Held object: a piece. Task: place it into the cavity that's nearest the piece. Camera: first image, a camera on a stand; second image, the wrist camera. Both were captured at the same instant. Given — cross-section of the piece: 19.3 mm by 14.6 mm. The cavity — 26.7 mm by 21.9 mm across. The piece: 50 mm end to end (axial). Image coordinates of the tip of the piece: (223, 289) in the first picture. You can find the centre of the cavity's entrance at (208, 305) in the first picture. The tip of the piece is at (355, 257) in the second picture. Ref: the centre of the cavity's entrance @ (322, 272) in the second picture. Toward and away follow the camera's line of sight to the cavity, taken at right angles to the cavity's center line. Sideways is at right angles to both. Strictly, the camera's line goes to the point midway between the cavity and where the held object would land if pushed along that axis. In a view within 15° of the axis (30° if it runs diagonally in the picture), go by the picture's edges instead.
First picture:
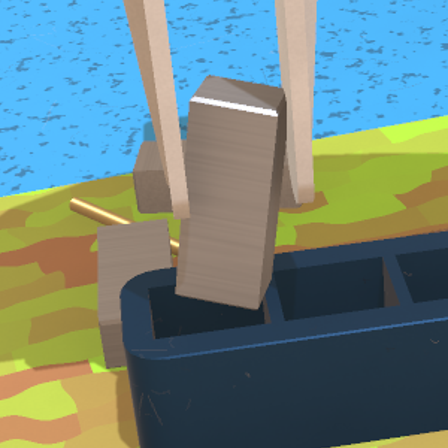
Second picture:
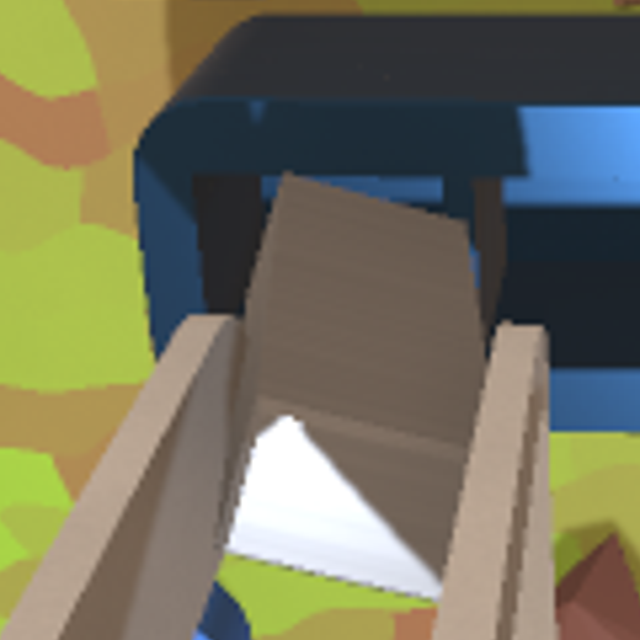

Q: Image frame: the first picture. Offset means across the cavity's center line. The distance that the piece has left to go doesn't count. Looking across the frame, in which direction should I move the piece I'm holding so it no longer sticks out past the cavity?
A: To the left.

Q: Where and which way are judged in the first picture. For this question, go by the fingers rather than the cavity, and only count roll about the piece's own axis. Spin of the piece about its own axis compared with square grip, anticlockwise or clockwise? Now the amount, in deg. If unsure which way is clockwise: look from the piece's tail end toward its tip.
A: 19° clockwise

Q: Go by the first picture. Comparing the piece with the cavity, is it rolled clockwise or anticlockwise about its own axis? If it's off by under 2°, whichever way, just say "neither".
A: clockwise

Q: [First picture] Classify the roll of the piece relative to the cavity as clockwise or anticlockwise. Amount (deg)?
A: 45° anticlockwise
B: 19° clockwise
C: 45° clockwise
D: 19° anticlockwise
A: B

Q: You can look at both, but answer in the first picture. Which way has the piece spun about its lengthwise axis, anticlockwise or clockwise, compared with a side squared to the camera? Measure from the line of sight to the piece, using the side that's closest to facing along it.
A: clockwise

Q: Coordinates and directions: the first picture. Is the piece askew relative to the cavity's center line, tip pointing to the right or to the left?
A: left

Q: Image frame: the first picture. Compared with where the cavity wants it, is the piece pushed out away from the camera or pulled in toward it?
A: Pushed out

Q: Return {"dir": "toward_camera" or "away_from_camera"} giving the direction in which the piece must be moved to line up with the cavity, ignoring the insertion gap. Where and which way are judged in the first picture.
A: {"dir": "toward_camera"}

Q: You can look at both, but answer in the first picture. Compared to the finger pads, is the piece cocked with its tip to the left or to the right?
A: left
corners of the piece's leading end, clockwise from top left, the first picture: (194, 269), (266, 282), (254, 310), (179, 295)
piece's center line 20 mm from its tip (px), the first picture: (230, 213)
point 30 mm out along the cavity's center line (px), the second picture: (259, 410)
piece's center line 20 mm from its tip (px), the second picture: (355, 342)
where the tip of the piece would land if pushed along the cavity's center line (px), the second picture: (358, 249)
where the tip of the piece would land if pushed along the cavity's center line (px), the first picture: (224, 296)

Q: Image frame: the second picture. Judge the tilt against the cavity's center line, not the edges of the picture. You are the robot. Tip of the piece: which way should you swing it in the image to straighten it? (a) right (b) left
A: a

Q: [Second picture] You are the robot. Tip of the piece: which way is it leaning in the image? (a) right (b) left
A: b
